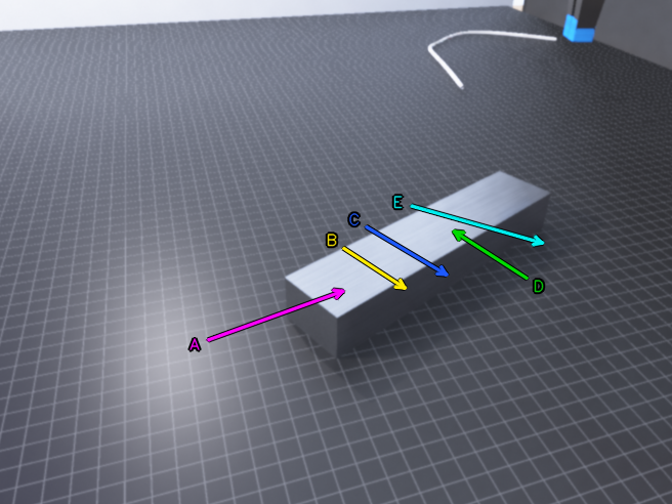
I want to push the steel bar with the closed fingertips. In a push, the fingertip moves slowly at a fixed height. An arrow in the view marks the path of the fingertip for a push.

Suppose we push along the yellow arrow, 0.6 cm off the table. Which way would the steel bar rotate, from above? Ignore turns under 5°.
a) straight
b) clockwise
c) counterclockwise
c

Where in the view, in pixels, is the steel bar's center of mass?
[432, 248]

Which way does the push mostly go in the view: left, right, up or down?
right

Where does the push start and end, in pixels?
From [343, 248] to [404, 287]
